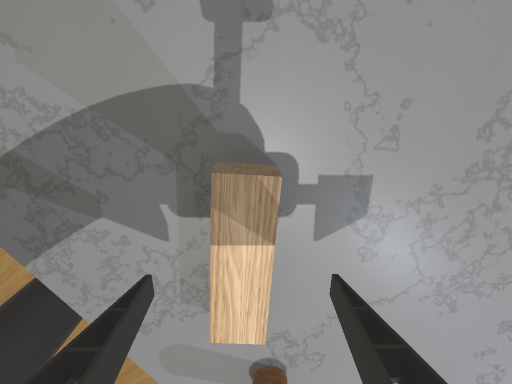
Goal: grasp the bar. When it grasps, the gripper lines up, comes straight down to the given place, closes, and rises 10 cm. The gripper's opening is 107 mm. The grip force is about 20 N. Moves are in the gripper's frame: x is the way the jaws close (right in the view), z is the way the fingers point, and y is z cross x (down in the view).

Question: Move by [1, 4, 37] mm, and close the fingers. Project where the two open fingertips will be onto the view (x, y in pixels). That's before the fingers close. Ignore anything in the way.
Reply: [172, 256] and [316, 256]

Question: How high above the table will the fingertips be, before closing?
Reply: 10 mm

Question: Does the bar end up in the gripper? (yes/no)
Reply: yes
